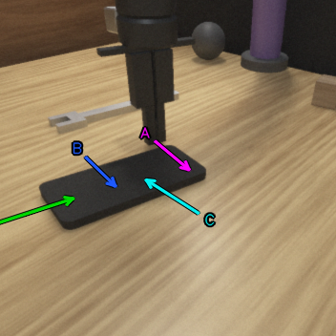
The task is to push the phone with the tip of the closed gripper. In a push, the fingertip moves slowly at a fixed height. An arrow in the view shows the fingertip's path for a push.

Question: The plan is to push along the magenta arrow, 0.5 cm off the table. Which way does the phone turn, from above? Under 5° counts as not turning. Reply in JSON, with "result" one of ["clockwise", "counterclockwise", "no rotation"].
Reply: {"result": "clockwise"}
